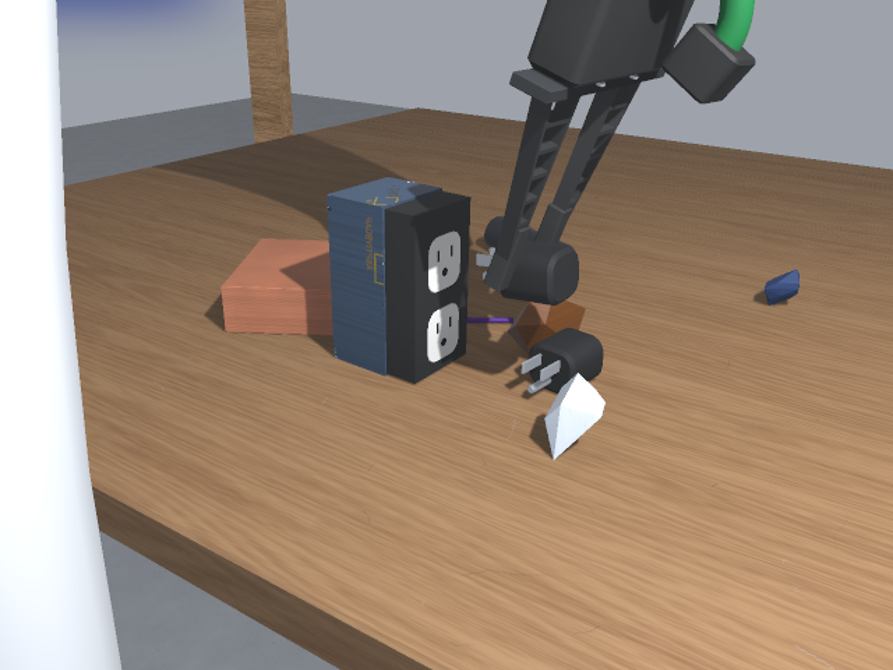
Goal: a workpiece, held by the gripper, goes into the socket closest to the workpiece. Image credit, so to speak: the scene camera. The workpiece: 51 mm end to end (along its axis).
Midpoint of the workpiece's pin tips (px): [483, 265]
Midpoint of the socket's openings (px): [445, 262]
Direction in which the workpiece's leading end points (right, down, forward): [-0.80, -0.16, 0.57]
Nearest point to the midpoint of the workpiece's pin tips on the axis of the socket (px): [483, 272]
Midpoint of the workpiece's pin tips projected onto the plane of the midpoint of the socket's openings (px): [445, 255]
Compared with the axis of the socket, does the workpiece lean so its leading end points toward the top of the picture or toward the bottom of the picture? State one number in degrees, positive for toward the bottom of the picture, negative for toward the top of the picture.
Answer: 6
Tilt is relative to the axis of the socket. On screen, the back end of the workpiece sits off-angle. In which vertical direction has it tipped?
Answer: Up
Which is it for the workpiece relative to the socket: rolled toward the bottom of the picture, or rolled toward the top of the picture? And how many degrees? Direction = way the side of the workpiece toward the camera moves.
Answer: 0°
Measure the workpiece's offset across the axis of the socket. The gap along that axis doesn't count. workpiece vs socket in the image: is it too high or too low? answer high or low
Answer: high
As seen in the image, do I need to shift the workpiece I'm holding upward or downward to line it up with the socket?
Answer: downward
